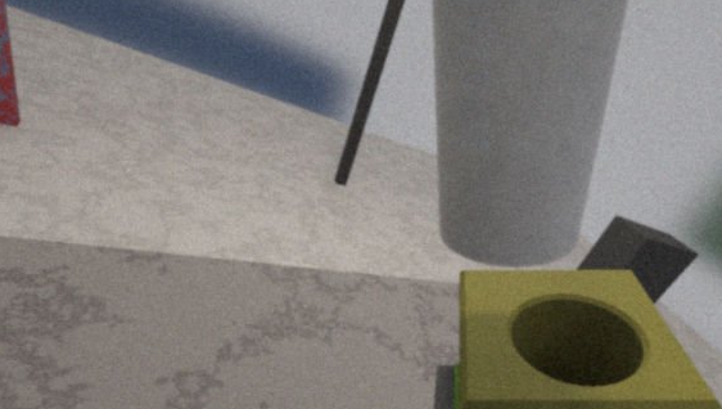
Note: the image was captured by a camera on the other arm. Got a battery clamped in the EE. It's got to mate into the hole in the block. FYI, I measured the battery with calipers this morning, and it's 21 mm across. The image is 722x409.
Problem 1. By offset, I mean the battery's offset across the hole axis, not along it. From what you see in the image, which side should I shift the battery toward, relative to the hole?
The right

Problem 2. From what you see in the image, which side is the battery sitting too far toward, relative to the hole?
The left
